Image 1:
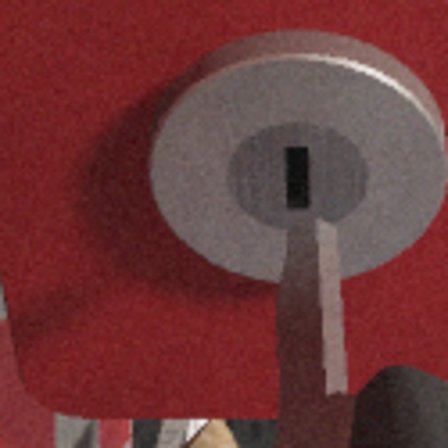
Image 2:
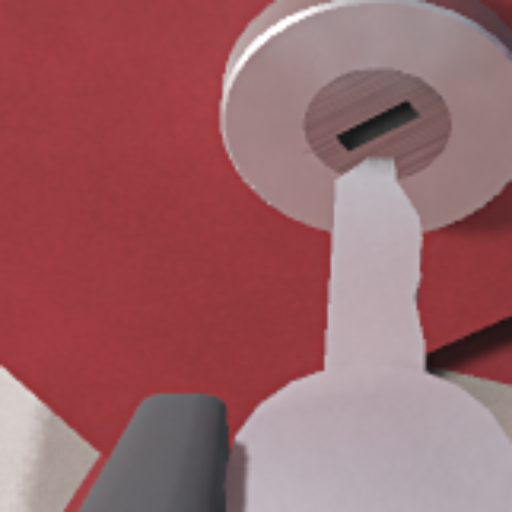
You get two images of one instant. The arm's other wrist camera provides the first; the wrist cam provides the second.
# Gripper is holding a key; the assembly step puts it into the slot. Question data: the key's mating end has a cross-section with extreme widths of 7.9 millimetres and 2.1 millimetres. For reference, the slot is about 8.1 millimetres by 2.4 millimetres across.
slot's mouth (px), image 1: (297, 178)
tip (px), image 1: (302, 228)
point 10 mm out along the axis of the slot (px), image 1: (296, 246)
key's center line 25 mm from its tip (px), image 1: (312, 425)
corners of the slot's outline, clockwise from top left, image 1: (284, 146), (308, 145), (310, 209), (286, 209)
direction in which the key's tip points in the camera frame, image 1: [-0.05, -0.55, 0.84]
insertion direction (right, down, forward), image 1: [-0.01, -0.55, 0.84]
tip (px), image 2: (381, 167)
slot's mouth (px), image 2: (377, 126)
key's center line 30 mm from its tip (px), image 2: (373, 431)
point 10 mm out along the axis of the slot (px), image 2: (377, 201)
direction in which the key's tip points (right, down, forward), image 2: [0.02, -0.52, 0.86]
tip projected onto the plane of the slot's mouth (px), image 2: (381, 119)
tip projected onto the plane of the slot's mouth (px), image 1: (303, 183)
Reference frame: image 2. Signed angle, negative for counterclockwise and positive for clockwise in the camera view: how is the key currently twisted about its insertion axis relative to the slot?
33°
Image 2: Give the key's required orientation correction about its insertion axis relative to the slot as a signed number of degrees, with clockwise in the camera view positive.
-33°
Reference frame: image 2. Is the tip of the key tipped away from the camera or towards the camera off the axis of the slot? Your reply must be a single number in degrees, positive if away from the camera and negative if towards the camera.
2
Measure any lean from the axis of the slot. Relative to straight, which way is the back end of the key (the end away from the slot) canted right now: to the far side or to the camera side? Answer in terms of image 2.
Camera side
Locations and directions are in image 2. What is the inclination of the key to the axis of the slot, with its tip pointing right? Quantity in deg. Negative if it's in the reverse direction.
1
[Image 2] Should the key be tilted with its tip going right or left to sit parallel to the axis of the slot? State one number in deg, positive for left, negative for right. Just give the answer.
1
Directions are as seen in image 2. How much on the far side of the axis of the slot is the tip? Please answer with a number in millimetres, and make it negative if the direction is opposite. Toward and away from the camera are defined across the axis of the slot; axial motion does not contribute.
-1
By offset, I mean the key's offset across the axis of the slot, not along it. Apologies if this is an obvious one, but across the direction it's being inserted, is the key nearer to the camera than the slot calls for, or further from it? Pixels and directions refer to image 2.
nearer
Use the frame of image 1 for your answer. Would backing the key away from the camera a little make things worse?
Yes
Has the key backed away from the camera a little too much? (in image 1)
Yes
